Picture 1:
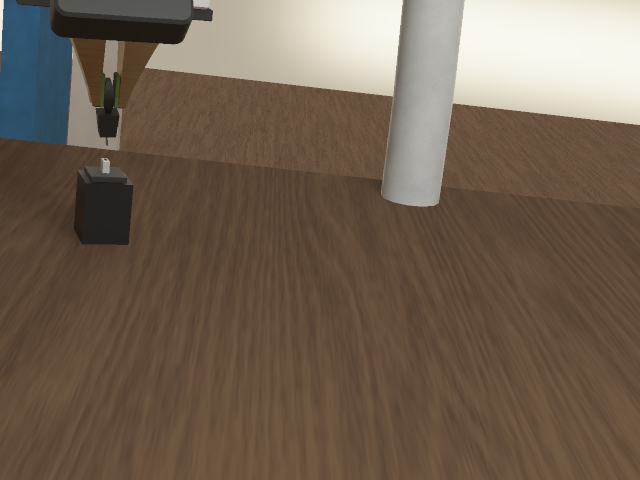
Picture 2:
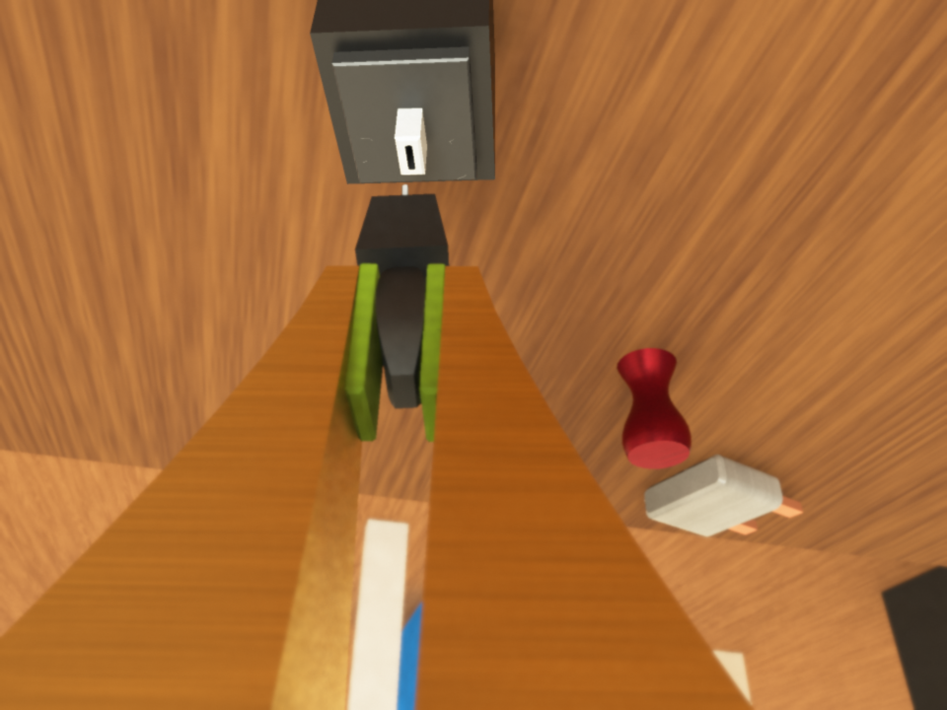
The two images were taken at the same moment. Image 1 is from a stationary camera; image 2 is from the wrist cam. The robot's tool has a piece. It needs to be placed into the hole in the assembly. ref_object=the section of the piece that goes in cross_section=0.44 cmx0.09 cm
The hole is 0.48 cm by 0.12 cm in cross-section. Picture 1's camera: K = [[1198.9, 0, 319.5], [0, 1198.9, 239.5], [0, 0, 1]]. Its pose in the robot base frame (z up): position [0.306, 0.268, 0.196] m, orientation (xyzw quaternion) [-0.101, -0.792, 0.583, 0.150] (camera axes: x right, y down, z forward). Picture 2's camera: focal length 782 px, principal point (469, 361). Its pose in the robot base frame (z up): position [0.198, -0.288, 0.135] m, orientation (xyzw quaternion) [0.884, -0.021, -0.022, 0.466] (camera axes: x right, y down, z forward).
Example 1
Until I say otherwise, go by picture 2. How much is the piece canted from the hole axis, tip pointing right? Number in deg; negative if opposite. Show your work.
Tip at (406, 197)
30 mm back along its center line: (404, 346)
If it were straight, that would be at (390, 371)
The difference has a component of 11.8 px right
At about 8.41 px/mm, that's 11.8 / 8.41 = 1.4 mm
Its back end leans asin(1.4 / 30) = 3° that way, so its tip points left
Final answer: -3

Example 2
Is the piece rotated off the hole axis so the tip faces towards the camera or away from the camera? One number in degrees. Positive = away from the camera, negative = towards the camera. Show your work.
If it were straight, the piece would be seen about 44° from end-on
It's seen about 35° from end-on
Its back end leans 44 - 35 = 9° towards the camera, so its tip points away from the camera
Final answer: 9

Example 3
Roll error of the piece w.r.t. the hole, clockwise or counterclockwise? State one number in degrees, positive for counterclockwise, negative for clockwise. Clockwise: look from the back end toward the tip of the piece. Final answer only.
-3
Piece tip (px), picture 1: (106, 144)
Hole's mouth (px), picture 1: (105, 159)
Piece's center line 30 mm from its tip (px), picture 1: (107, 92)
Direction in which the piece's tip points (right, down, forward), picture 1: [-0.10, 0.89, 0.44]
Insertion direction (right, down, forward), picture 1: [-0.12, 0.95, 0.28]
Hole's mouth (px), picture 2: (410, 157)
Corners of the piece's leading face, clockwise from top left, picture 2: (401, 184), (407, 184), (410, 210), (404, 210)
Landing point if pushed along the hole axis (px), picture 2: (409, 157)
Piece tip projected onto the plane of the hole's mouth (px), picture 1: (105, 159)
